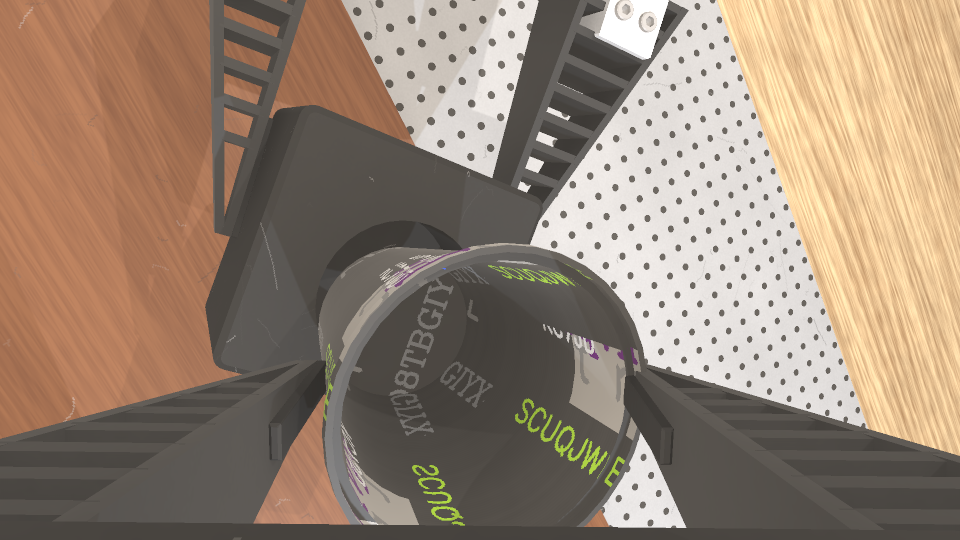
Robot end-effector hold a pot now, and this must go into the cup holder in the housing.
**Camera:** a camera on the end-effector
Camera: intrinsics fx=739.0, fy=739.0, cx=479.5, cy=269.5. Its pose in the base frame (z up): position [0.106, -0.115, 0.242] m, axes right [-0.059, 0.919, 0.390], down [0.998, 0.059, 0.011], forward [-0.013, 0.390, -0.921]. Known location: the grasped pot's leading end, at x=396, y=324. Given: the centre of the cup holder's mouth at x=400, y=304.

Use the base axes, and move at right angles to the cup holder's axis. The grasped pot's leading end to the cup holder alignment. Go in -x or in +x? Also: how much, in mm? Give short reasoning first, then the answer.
Move right ≈ 3.5 mm, along [-0.13, 0.99, 0.02]
Move down in the image ≈ -1.8 mm, along [0.98, 0.13, -0.17]
x: 3.5 × -0.13 + -1.8 × 0.98 = -2.2 mm
=> -x, 2.2 mm

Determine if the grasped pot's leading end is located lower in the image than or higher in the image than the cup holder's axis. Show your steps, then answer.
Tip at x=396, y=324, cup holder at x=400, y=304
Gap along the axis ≈ 9.2 mm
Pushed straight in, it lands at x=385, y=313
Its miss has a component of 7.8 px down in the image
Scale that way ≈ 4.36 px/mm
Offset = 7.8 / 4.36 = 1.8 mm
=> lower

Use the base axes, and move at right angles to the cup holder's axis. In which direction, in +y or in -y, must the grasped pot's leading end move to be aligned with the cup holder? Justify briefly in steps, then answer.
Move right ≈ 3.5 mm, along [-0.13, 0.99, 0.02]
Move down in the image ≈ -1.8 mm, along [0.98, 0.13, -0.17]
y: 3.5 × 0.99 + -1.8 × 0.13 = 3.2 mm
=> +y

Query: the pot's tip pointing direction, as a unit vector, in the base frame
[-0.17, -0.01, -0.98]

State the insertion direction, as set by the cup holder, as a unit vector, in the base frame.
[-0.17, 0.00, -0.98]

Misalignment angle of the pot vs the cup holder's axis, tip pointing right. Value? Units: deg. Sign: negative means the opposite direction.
0

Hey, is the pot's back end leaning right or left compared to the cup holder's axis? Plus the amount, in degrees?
0 degrees

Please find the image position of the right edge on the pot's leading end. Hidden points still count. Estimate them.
x=469, y=316

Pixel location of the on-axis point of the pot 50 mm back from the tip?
x=489, y=408

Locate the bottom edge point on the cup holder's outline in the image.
x=402, y=384

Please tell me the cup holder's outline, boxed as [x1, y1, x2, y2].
[315, 220, 478, 384]

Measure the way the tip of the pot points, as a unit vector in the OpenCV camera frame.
[-0.38, -0.18, 0.91]
